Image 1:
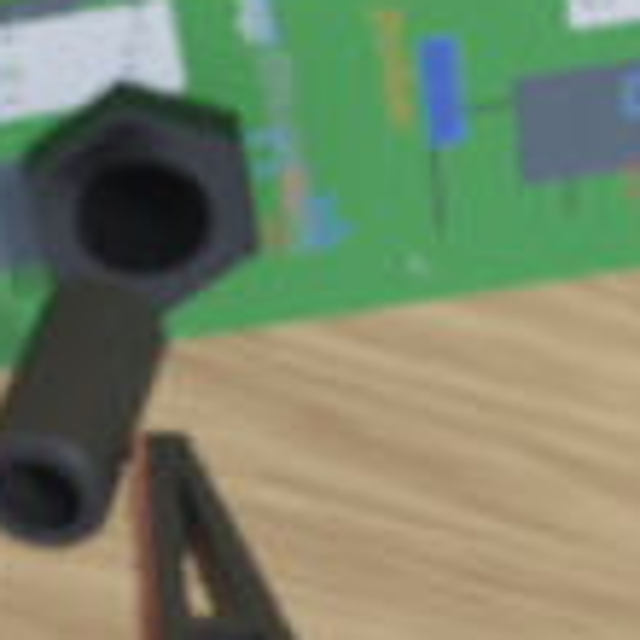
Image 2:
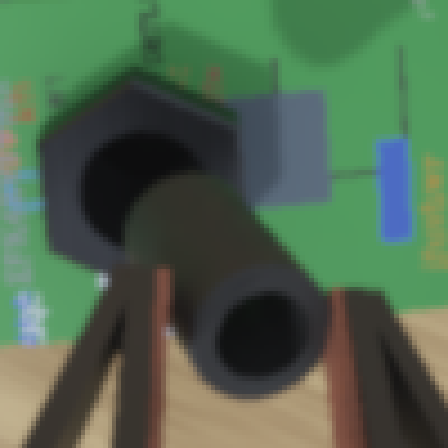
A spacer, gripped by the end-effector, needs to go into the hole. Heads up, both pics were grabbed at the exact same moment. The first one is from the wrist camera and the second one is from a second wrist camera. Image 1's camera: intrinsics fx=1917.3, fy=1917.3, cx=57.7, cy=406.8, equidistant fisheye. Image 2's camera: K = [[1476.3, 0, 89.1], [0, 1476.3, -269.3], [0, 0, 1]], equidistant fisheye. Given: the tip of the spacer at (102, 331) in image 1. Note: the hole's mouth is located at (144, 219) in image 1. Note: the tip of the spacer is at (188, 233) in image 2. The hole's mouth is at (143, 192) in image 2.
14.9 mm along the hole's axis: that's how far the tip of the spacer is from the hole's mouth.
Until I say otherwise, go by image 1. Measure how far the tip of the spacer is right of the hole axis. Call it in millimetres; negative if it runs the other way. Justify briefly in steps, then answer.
Tip at (102, 331), hole at (144, 219)
Gap along the axis ≈ 14.9 mm
Pushed straight in, it lands at (100, 234)
Its miss has a component of 44.6 px left
Scale that way ≈ 11.02 px/mm
Offset = 44.6 / 11.02 = 4.0 mm
Answer: -4.0
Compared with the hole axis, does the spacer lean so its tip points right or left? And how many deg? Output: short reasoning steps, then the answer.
Tip at (102, 331)
20 mm back along its center line: (42, 482)
If it were straight, that would be at (105, 487)
The difference has a component of 63.2 px left
At about 13.03 px/mm, that's 63.2 / 13.03 = 4.9 mm
Its back end leans asin(4.9 / 20) = 14° that way, so its tip points right
Answer: right, 14°
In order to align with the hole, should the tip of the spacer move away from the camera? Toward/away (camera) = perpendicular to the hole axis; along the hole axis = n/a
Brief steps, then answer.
Image 1: tip at (102, 331), hole at (144, 219)
Image 2: tip at (188, 233), hole at (143, 192)
Let g be the gap along the axis, d the offset away from image 1's camera, and s the offset to the right in image 1
s ≈ -4.0 mm
In image 1 it looks 9.3 mm out along the axis: 0.55 g + 0.83 d + 0.02 s = 9.3
In image 2 it looks 3.5 mm out along the axis: 0.32 g - 0.95 d - 0.03 s = 3.5
Solving: g = 14.9 mm, d = 1.4 mm
Answer: no
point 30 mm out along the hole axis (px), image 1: (156, 431)
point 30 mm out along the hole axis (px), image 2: (138, 312)
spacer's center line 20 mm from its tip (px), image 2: (256, 327)
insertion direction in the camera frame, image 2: [0.05, -0.01, 1.00]
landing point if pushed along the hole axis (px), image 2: (185, 181)
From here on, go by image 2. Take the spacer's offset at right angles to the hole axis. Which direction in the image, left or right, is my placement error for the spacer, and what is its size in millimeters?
Right, 4.1 mm
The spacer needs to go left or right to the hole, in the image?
Left
